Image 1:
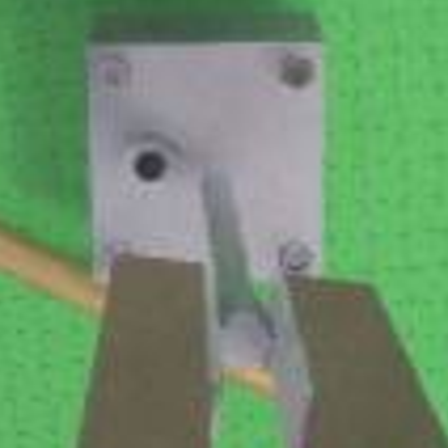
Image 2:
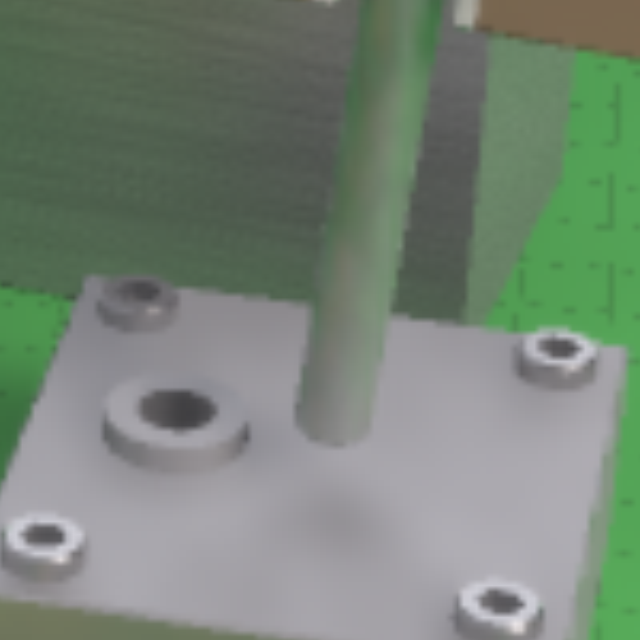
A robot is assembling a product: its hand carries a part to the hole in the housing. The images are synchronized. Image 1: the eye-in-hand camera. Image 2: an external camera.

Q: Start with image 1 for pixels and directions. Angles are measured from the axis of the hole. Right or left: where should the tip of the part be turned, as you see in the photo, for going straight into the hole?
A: right
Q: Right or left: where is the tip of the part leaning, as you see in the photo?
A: left
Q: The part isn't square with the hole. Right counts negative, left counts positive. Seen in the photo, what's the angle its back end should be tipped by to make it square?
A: 4°
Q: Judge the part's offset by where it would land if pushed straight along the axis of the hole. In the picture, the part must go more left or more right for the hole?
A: More left
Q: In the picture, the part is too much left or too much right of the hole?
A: Too much right
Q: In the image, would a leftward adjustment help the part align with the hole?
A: Yes
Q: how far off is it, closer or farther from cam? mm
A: farther, 2 mm
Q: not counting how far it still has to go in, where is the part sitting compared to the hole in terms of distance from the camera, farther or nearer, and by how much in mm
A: farther, 2 mm
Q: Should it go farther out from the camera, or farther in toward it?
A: Farther in toward the camera, 2 mm.
